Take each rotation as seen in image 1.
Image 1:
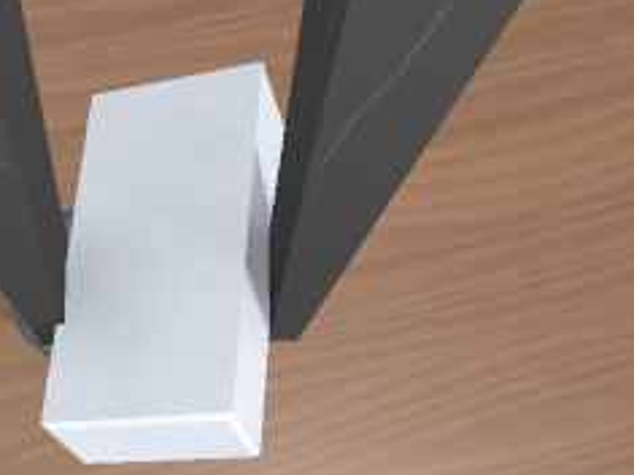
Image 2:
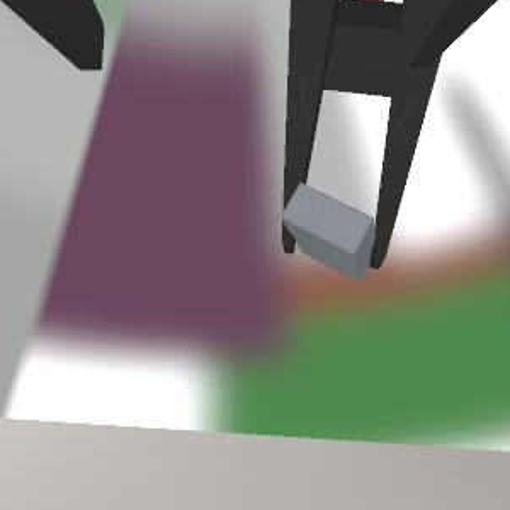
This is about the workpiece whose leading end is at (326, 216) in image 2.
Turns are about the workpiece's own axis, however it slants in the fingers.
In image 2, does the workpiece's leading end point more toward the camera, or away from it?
toward
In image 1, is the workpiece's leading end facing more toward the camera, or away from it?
away
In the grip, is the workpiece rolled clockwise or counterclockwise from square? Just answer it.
counterclockwise
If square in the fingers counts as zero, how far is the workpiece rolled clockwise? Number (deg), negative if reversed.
-19
